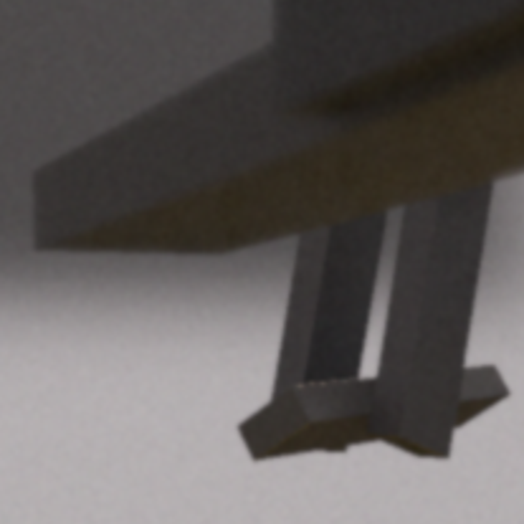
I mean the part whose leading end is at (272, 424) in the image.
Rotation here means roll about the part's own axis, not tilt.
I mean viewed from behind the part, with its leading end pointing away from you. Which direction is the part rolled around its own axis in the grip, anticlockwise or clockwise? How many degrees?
Clockwise, 31°
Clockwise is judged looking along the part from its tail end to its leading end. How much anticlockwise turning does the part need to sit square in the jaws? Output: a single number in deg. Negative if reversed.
+31
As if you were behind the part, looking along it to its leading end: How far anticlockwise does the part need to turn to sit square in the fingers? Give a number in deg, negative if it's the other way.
+31
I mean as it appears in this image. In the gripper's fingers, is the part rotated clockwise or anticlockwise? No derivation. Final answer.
Anticlockwise
